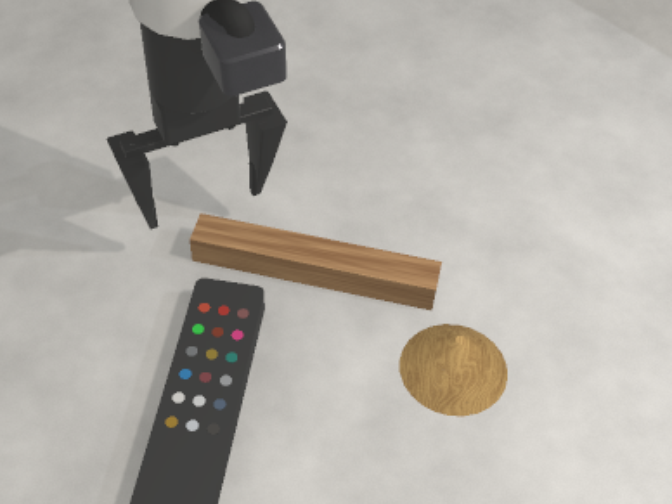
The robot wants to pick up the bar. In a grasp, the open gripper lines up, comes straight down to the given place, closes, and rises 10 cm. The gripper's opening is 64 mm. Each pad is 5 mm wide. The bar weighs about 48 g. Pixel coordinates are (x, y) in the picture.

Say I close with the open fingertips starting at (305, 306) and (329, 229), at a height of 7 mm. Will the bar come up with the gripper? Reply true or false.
true
